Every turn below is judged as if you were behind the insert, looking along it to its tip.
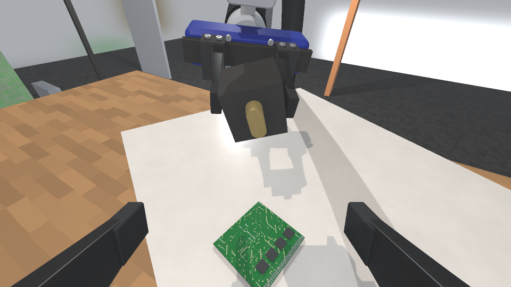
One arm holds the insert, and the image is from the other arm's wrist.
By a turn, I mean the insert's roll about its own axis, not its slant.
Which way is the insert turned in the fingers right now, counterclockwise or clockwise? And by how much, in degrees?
18° clockwise
